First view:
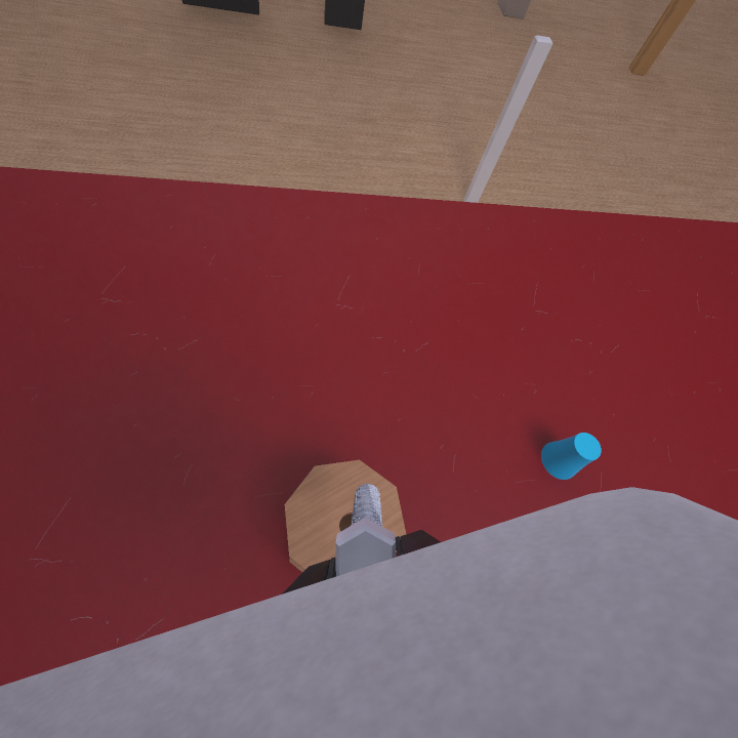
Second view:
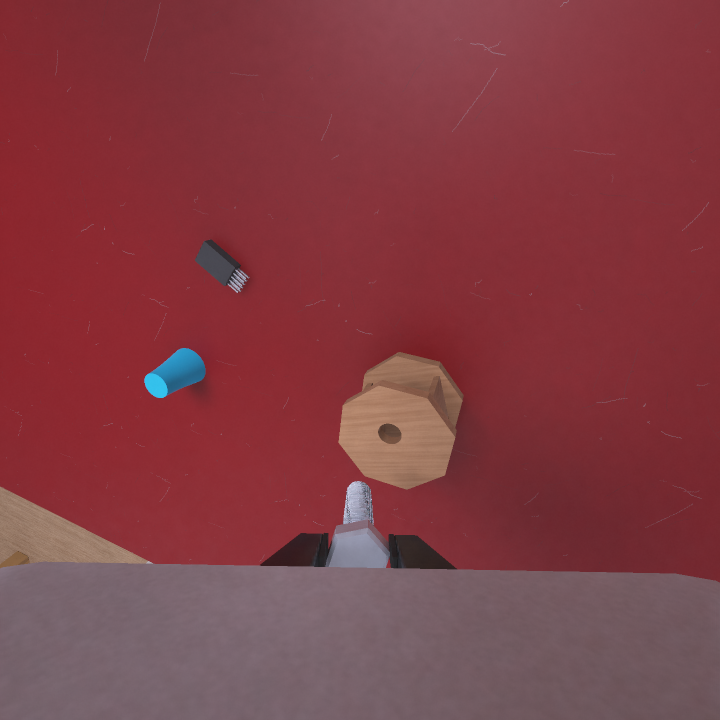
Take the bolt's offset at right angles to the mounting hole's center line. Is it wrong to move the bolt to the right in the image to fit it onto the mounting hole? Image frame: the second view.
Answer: No
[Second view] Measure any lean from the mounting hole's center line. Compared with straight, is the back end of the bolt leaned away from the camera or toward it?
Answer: Toward the camera
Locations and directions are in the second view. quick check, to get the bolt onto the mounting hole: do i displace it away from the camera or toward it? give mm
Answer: toward the camera, 6.2 mm
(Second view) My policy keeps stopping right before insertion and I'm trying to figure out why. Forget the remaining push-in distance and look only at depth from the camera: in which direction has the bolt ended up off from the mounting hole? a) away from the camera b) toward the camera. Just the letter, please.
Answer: a
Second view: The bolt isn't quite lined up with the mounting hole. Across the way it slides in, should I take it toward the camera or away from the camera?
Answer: toward
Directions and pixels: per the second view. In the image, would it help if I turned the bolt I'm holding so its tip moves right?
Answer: Yes
